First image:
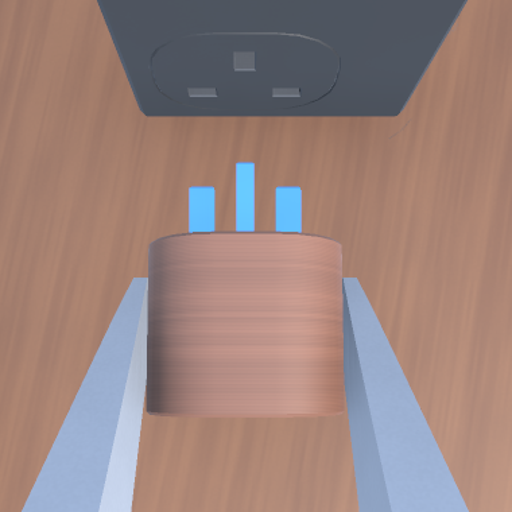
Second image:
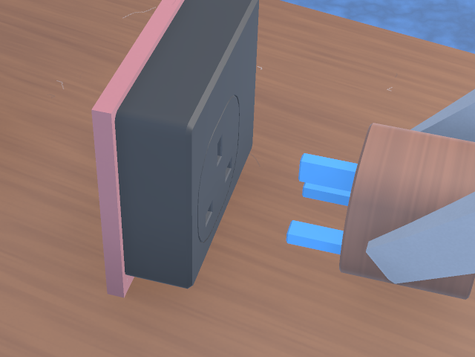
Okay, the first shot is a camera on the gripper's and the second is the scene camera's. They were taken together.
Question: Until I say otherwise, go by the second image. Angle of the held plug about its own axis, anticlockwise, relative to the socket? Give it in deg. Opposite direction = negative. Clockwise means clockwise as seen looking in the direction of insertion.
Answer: 0.0

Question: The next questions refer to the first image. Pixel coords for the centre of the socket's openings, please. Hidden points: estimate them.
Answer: (245, 76)

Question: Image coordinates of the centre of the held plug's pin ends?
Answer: (245, 176)

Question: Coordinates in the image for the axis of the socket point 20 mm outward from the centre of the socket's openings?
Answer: (245, 154)

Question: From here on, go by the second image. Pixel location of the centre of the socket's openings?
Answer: (219, 168)

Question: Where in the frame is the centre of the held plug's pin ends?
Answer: (298, 185)

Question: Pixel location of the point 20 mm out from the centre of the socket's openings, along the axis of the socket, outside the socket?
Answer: (281, 181)

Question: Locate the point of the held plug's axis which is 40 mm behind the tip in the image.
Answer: (427, 211)

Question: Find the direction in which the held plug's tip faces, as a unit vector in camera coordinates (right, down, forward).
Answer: [-0.96, -0.20, 0.18]

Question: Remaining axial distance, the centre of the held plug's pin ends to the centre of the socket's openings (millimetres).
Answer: 25.5 mm

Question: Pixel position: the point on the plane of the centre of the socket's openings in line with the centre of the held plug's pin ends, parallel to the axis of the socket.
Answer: (219, 169)

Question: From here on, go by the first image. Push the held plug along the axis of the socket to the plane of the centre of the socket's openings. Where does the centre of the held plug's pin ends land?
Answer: (245, 76)
